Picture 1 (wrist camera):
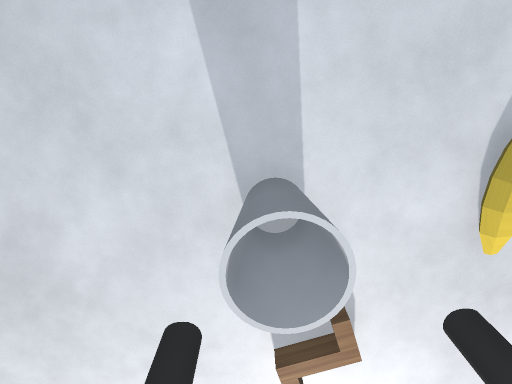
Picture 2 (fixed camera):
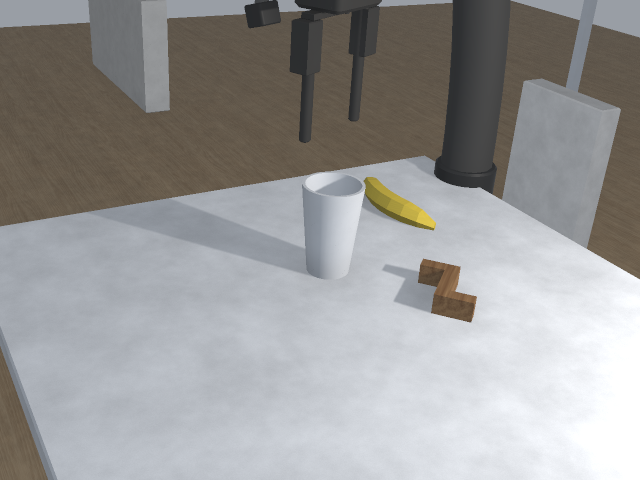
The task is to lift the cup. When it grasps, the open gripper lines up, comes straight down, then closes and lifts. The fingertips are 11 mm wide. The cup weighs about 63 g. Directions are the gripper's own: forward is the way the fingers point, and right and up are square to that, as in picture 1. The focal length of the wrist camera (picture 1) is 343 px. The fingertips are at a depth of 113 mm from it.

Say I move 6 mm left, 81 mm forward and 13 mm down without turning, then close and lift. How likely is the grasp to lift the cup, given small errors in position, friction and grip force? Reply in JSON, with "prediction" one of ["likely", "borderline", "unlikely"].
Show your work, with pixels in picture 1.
Open fingertips: (214, 254) and (352, 247)
Their height above the table: 79 mm
Way in: clear.
The fingers overlap it by 26 mm from their tips.
Width at the pads: 67 mm
Once gripped, the pads press on it about 5° from head-on.
Weight: about 63 g
Center of mass: (279, 232), 1 mm horizontally from the middle of where it's gripped
The pads can hold that.
Answer: {"prediction": "likely"}
